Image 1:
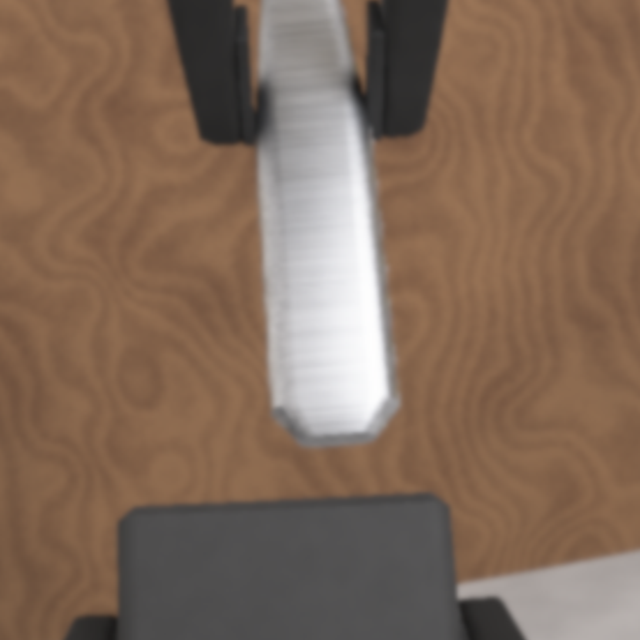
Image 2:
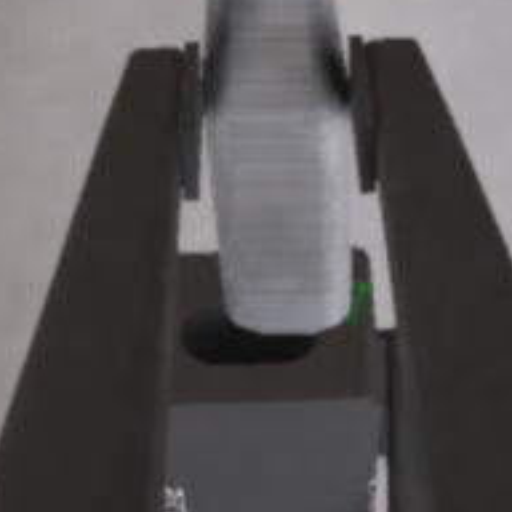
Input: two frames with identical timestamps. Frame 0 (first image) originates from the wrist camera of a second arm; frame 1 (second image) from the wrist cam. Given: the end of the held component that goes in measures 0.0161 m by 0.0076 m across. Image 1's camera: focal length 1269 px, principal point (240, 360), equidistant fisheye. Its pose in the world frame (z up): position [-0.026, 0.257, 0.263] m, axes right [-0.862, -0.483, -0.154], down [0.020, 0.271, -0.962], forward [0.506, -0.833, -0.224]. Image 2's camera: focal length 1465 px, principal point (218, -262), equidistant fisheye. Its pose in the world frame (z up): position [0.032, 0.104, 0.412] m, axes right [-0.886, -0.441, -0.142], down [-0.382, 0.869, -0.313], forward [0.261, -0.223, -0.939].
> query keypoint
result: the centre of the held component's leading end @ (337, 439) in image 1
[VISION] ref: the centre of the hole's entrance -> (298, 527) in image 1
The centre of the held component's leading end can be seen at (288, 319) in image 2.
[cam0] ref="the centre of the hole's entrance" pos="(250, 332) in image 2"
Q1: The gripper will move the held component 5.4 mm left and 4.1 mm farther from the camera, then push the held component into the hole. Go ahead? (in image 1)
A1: Not yet. Swing the held component's rear end 2.1° farther from the camera, pivoting on its leading end. Twist it 3.4° counterclockwise, as seen from its rear end. Then make that move, and slide it straight in.

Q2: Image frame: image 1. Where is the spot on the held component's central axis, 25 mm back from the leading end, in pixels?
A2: (323, 257)

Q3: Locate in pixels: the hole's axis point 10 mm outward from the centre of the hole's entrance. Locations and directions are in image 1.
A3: (294, 451)

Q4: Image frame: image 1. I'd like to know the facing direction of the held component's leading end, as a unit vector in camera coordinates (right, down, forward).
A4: [0.05, 0.92, -0.38]

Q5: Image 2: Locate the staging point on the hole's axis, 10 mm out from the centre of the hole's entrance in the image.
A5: (247, 292)

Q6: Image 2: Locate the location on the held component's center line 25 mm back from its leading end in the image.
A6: (282, 210)

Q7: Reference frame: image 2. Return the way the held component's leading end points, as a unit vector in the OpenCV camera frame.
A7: [0.06, 0.81, 0.59]

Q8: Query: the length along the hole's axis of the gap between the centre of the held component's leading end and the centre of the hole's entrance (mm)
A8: 9.6

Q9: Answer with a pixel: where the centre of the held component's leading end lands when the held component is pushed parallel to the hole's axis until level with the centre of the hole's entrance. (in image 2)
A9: (289, 357)

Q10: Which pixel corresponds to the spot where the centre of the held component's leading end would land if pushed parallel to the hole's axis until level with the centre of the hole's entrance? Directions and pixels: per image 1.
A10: (342, 514)

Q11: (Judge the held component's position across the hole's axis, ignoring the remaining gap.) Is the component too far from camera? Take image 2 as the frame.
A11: No

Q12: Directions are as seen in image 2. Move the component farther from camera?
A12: Yes
